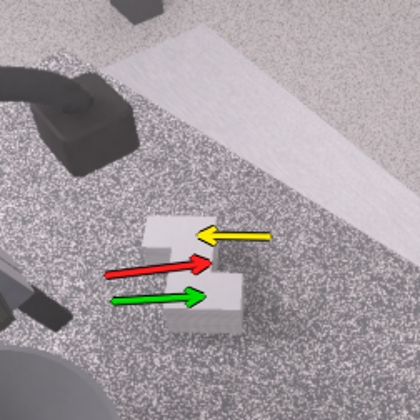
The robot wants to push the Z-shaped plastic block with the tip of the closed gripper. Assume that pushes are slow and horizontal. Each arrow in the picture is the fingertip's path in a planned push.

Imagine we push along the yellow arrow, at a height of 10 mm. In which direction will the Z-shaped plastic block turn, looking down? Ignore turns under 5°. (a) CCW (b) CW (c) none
a
